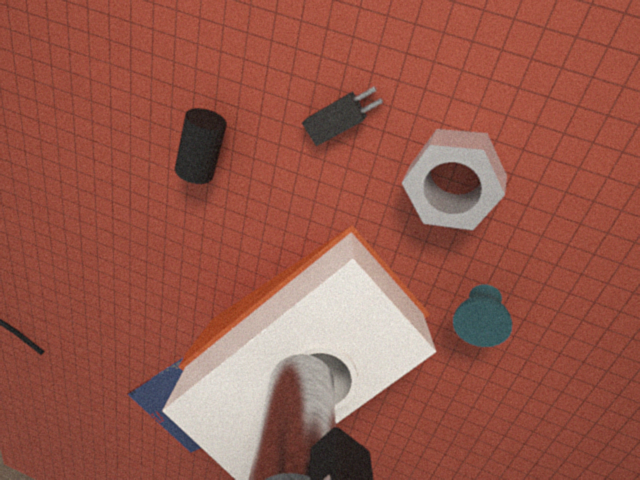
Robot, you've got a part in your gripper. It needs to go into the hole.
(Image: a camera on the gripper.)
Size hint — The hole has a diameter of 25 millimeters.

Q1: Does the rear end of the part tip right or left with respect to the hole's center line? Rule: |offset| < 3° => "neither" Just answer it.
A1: neither

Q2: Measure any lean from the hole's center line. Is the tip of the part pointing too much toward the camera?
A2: No

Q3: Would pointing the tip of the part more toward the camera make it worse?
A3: No

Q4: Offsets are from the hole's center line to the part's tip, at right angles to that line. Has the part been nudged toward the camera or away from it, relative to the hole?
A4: Toward it

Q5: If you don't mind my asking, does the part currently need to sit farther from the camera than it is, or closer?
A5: farther
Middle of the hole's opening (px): (320, 380)
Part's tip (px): (301, 384)
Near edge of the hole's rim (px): (323, 353)
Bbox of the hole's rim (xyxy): [289, 353, 351, 407]
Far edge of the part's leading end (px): (298, 413)
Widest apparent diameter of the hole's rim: 62 px
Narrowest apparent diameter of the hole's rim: 54 px
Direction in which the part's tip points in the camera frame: [0.01, -0.21, 0.98]
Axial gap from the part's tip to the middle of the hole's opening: 13 mm
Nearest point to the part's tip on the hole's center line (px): (319, 399)
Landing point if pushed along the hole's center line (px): (303, 366)
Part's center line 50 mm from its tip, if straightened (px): (289, 478)
